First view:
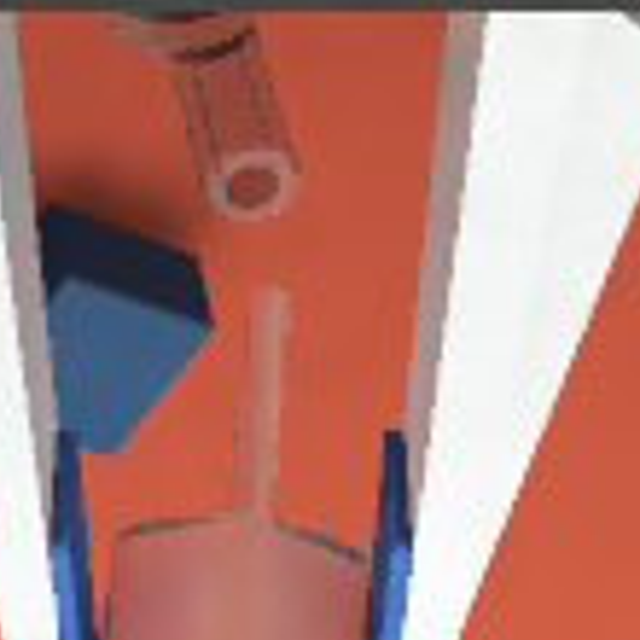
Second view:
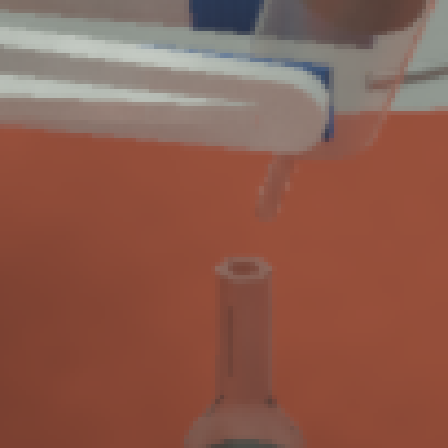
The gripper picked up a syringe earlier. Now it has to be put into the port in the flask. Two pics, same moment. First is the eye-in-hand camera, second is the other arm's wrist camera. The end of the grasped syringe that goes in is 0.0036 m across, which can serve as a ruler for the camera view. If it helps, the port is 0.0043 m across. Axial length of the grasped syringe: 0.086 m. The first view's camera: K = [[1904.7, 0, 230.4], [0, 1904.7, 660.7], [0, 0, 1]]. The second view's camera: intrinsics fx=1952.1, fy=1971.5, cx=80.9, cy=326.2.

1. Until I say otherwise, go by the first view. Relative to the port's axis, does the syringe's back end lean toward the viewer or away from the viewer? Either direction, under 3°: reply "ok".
away
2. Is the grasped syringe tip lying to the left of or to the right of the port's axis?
left
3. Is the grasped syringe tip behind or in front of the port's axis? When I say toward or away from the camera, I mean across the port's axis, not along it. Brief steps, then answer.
The first view: tip at (270, 294), port at (252, 187)
The second view: tip at (264, 214), port at (243, 268)
Let g be the gap along the axis, d the offset away from the first view's camera, and s the offset to the right in the first view
s ≈ -0.9 mm
In the first view it looks 8.1 mm out along the axis: 0.67 g + 0.75 d = 8.1
In the second view it looks 7.3 mm out along the axis: 0.88 g - 0.04 d + 0.47 s = 7.3
Solving: g = 8.9 mm, d = 2.8 mm
So: behind
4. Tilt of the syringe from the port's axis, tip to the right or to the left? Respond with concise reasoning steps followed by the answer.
Tip at (270, 294)
20 mm back along its center line: (244, 540)
If it were straight, that would be at (325, 489)
The difference has a component of 92.9 px to the left
At about 13.83 px/mm, that's 92.9 / 13.83 = 6.7 mm
Its back end leans asin(6.7 / 20) = 20° that way, so its tip points to the right
So: right
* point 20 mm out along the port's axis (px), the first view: (304, 369)
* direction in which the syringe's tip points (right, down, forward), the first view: [0.10, -0.96, 0.26]
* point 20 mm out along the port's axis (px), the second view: (243, 136)
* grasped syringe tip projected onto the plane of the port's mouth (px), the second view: (264, 271)
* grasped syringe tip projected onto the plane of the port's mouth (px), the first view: (249, 217)
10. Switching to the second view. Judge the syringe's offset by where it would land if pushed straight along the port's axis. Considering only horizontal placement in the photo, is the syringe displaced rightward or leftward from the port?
It's displaced rightward.
